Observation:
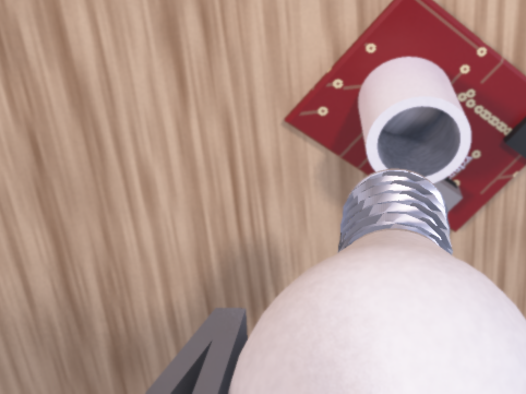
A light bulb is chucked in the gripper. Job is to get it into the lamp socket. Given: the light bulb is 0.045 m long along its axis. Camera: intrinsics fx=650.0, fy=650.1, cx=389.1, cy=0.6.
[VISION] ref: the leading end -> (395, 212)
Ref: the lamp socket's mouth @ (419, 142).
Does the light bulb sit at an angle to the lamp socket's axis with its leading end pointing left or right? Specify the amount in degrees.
right, 7 degrees
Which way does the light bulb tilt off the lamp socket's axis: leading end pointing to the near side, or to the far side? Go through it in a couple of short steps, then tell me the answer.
If it were straight, the light bulb would be seen about 41° from end-on
It's seen about 33° from end-on
Its rear end leans 41 - 33 = 8° to the near side, so its leading end points to the far side
So: far side
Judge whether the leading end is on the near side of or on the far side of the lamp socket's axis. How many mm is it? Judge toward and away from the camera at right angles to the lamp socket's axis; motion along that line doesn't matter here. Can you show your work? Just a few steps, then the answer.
Leading end at (395, 212), lamp socket at (419, 142)
Gap along the axis ≈ 27.2 mm
Pushed straight in, it lands at (372, 105)
Its miss has a component of 48.7 px to the near side
Scale that way ≈ 4.84 px/mm
Offset = 48.7 / 4.84 = 10.1 mm
So: near side, 10.1 mm
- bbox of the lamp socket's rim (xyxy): [377, 106, 460, 178]
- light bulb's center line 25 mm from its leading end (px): (393, 363)
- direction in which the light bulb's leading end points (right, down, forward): [0.02, -0.26, 0.97]
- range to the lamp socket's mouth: 11.8 cm
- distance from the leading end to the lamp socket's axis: 11.8 mm
